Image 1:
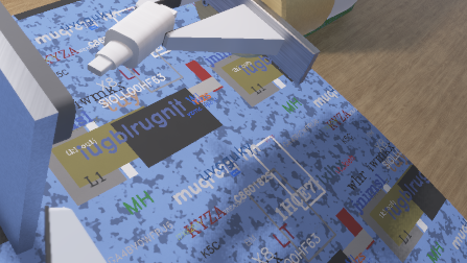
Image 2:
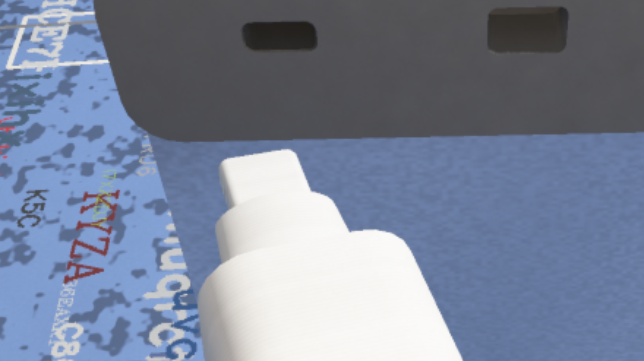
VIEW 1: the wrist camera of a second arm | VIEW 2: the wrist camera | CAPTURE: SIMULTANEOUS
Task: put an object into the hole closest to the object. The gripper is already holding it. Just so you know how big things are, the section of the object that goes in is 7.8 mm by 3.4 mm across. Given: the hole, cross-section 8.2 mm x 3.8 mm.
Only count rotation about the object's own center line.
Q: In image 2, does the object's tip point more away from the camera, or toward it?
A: away

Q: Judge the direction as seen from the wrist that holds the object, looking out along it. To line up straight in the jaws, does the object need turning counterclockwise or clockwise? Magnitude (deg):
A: 6° counterclockwise

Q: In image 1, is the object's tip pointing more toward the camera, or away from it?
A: toward
